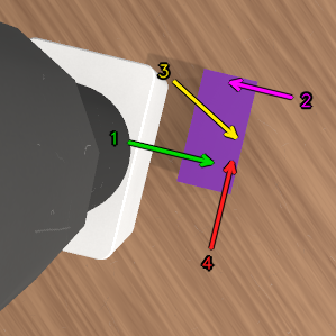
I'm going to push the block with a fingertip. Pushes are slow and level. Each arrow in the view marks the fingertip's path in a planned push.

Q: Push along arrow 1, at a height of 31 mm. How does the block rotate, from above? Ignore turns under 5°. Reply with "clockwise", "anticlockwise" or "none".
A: anticlockwise
